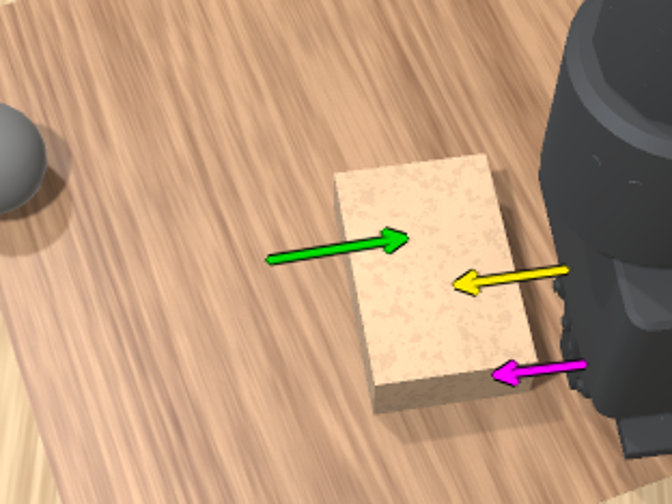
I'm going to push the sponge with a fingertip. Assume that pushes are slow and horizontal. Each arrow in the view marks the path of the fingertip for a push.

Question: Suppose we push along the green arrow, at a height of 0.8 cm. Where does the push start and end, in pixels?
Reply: From (270, 260) to (403, 238)

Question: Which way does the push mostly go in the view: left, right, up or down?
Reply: right

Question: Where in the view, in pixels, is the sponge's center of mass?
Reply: (430, 281)

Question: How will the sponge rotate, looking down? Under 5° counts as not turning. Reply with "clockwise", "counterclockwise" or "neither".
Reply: clockwise
